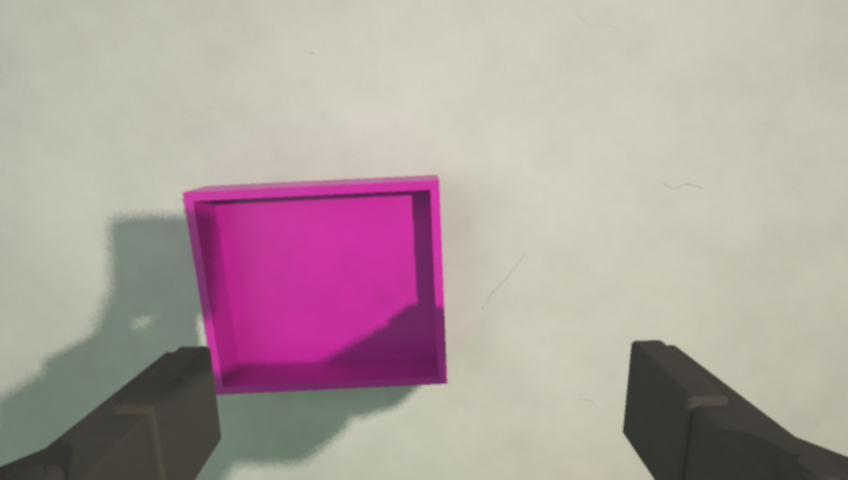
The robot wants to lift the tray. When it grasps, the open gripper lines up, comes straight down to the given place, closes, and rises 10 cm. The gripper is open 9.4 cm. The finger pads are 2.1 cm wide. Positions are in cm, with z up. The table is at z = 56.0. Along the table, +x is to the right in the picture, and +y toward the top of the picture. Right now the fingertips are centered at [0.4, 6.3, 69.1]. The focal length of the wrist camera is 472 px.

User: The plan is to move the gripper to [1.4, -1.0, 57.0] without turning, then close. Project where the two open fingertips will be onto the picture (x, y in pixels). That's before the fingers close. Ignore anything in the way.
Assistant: [348, 393] and [531, 391]

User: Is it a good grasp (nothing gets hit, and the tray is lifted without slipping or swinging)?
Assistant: No.
